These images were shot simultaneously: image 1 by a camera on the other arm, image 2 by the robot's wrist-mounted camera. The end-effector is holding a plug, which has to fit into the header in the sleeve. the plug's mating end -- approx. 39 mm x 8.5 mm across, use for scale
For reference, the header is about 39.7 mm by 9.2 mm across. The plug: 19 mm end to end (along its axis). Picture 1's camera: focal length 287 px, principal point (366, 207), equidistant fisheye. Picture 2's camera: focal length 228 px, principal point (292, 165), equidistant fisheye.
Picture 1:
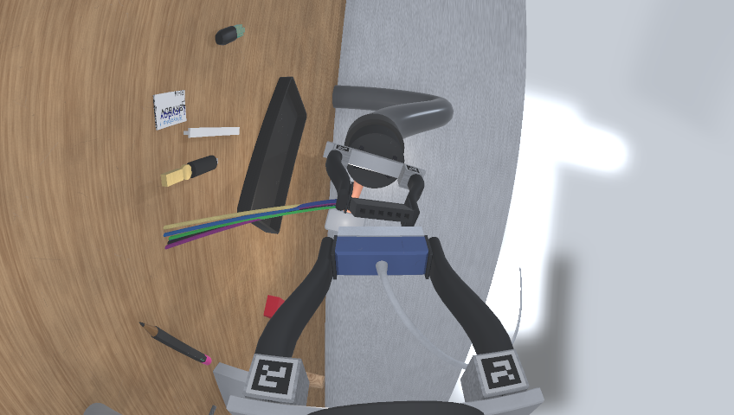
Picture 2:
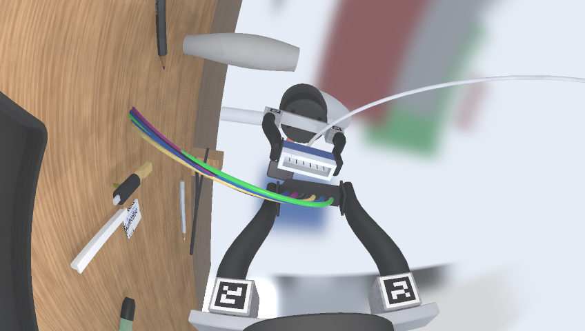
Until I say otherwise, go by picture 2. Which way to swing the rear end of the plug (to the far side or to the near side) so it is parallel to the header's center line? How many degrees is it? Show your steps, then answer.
Leading end at (312, 187)
10 mm back along its center line: (310, 191)
If it were straight, that would be at (313, 195)
The difference has a component of 3.7 px to the near side
At about 1.13 px/mm, that's 3.7 / 1.13 = 3.3 mm
Its rear end leans asin(3.3 / 10) = 19° that way, so its leading end points to the far side
So: Far side, 19 degrees
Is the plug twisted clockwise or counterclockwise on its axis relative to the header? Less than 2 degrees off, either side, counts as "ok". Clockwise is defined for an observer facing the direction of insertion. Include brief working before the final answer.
Across its leading end, its midline runs from (286, 183) to (338, 191)
Matched to the header, that would run from (287, 178) to (337, 196)
So it's rolled about 12° counterclockwise
So: Counterclockwise
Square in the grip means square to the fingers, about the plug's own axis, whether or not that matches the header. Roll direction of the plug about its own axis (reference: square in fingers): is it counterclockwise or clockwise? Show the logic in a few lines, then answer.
Across its leading end, its midline runs from (286, 183) to (338, 191)
Square in the fingers, that would run from (286, 186) to (338, 188)
So it's rolled about 6° clockwise
So: Clockwise
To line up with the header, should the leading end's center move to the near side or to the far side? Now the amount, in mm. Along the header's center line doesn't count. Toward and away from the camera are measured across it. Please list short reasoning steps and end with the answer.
Leading end at (312, 187), header at (307, 167)
Gap along the axis ≈ 23.4 mm
Pushed straight in, it lands at (310, 170)
Its miss has a component of 3.9 px to the far side
Scale that way ≈ 1.04 px/mm
Offset = 3.9 / 1.04 = 3.8 mm
So: Near side, 3.8 mm
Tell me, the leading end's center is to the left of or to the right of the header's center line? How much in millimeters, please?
Right, 2.8 mm
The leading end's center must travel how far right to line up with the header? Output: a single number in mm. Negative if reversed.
-2.8
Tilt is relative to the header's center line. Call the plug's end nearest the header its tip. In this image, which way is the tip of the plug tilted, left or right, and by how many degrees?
Right, 8 degrees
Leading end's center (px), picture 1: (385, 213)
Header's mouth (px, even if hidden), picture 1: (380, 238)
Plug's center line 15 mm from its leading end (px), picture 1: (378, 208)
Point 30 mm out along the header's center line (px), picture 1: (378, 212)
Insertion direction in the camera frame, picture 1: [0.00, 0.48, -0.88]
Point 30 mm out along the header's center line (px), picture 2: (308, 188)
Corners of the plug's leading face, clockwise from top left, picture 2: (287, 178), (339, 185), (337, 196), (286, 188)
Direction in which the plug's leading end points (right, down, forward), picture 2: [0.20, -0.21, 0.96]
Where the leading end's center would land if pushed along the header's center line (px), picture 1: (387, 234)
